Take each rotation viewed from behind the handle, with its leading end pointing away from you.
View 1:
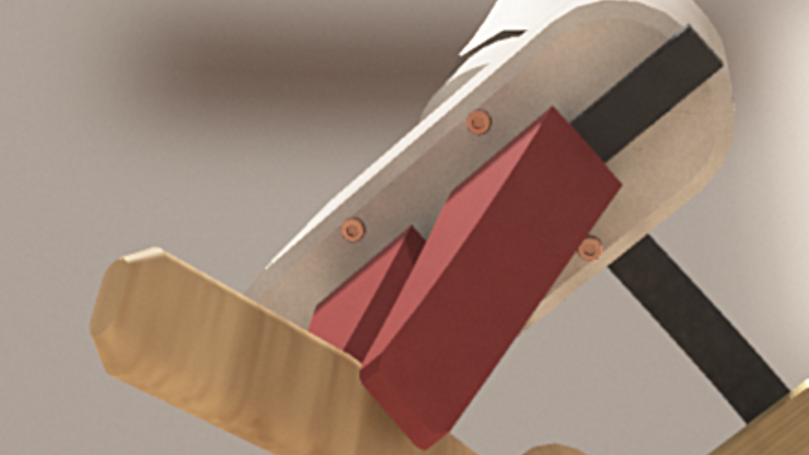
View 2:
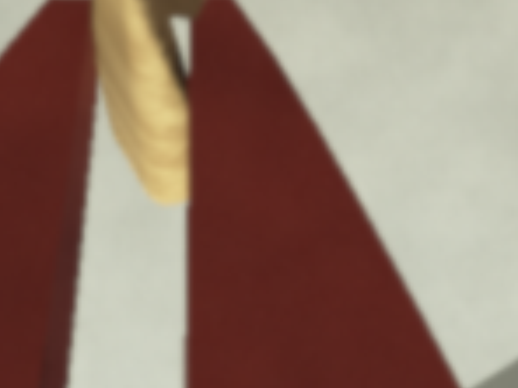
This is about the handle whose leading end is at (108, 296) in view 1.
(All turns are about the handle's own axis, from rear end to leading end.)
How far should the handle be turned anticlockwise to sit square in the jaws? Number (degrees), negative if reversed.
-30
